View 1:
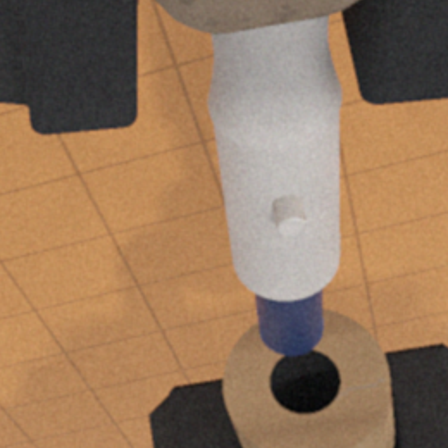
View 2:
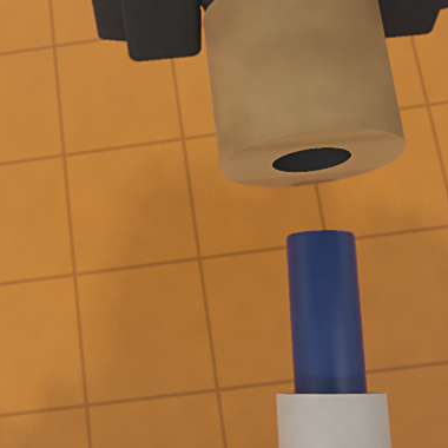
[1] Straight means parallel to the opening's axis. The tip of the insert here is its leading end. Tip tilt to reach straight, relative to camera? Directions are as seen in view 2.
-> 3.6° away from the camera.
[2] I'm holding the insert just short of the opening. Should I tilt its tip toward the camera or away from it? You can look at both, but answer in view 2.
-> Away from the camera.
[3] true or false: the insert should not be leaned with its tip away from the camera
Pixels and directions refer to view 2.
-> false
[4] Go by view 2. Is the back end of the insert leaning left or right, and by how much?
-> Left, 4.8°
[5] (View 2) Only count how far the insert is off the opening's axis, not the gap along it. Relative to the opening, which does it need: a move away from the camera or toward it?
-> toward
